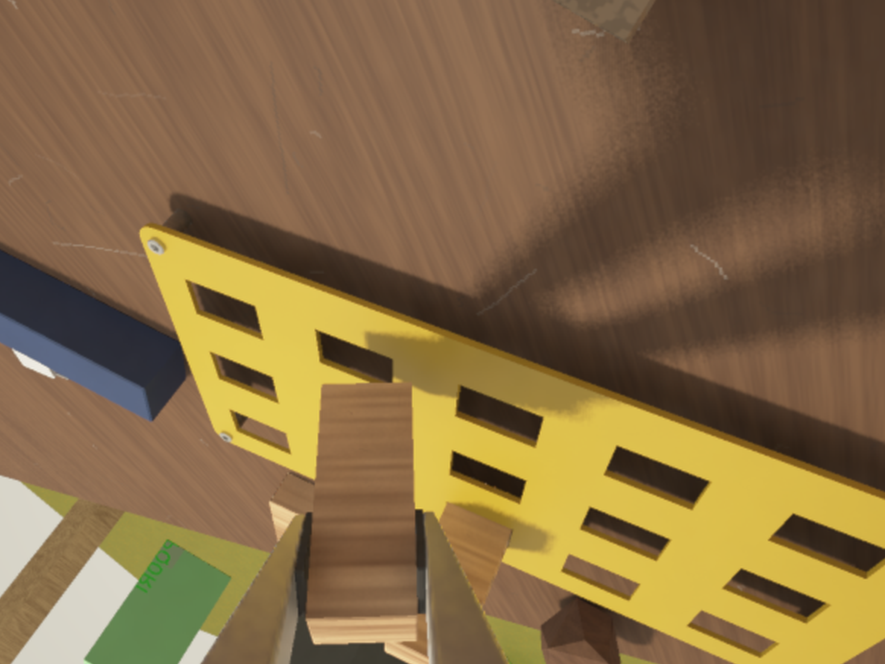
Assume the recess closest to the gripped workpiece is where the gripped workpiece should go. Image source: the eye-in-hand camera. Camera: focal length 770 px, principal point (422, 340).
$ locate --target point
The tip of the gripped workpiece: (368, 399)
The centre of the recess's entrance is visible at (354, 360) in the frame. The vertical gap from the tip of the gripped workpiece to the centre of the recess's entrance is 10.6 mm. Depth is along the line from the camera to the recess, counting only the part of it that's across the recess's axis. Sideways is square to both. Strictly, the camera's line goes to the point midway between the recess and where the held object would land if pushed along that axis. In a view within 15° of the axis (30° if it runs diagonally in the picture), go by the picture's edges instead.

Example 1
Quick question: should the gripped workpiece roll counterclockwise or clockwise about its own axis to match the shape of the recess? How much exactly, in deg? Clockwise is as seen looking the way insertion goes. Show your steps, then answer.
Across its leading end, its midline runs from (324, 400) to (412, 398)
Matched to the recess, that would run from (324, 399) to (412, 398)
So it's rolled about 1° counterclockwise
So: Clockwise, 1°
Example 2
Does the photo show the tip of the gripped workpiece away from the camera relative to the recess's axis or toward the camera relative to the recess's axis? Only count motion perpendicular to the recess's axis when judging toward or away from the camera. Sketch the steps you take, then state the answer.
Leading end at (368, 399), recess at (354, 360)
Gap along the axis ≈ 10.6 mm
Pushed straight in, it lands at (388, 366)
Its miss has a component of 12.9 px toward the camera
Scale that way ≈ 2.04 px/mm
Offset = 12.9 / 2.04 = 6.3 mm
So: Toward
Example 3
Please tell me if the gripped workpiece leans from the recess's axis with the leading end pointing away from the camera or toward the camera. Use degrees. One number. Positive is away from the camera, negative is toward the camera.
11
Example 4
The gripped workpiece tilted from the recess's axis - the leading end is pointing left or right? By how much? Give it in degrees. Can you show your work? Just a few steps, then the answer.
Leading end at (368, 399)
50 mm back along its center line: (364, 609)
If it were straight, that would be at (254, 589)
The difference has a component of 101.7 px right
At about 5.04 px/mm, that's 101.7 / 5.04 = 20.2 mm
Its tail end leans asin(20.2 / 50) = 24° that way, so its leading end points left
So: Left, 24°
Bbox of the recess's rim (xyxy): [314, 328, 393, 392]
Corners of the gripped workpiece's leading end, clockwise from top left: (321, 383), (411, 381), (412, 414), (327, 416)
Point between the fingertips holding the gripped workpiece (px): (365, 530)
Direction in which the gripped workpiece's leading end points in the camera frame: [-0.03, -0.78, 0.63]
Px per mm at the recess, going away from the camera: 2.0
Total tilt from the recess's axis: 26°
